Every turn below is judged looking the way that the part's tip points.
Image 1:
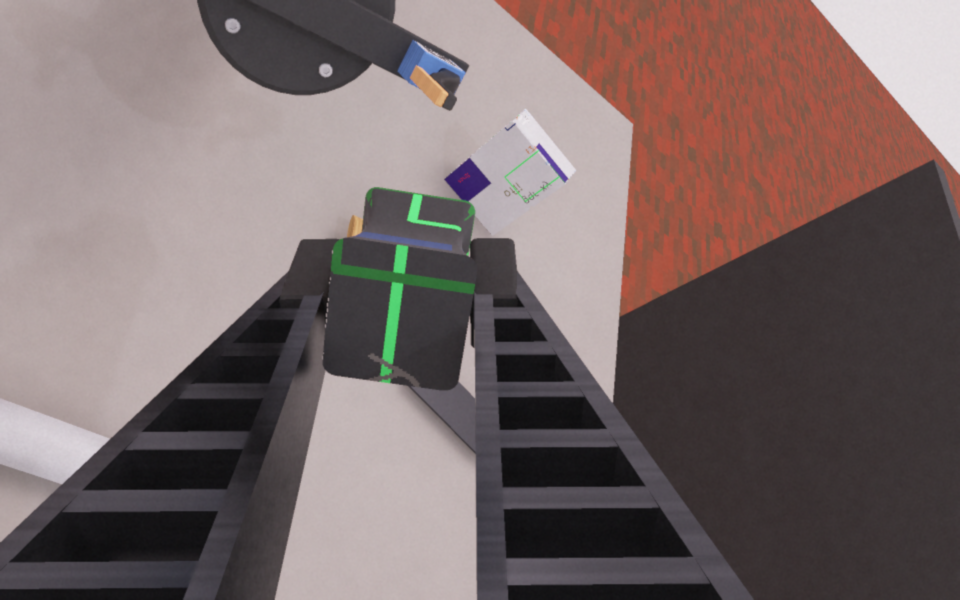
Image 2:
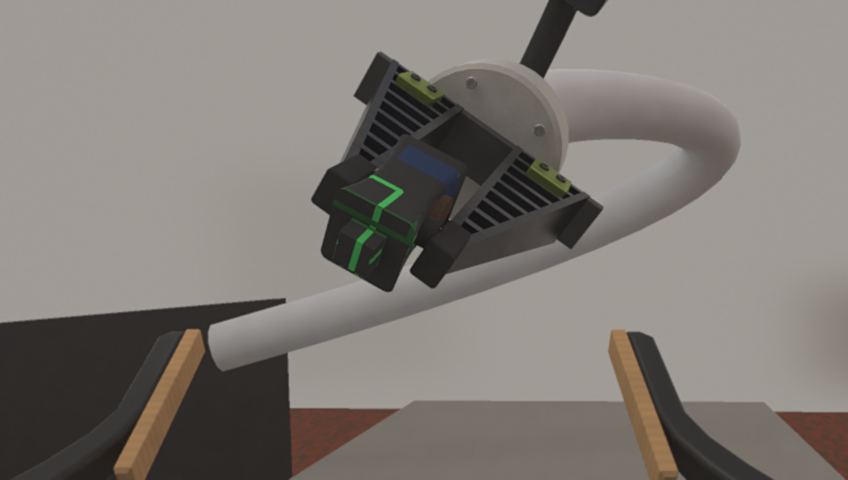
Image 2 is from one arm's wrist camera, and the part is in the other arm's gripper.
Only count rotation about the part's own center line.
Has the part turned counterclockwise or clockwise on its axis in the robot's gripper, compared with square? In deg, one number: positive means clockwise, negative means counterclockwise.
+9
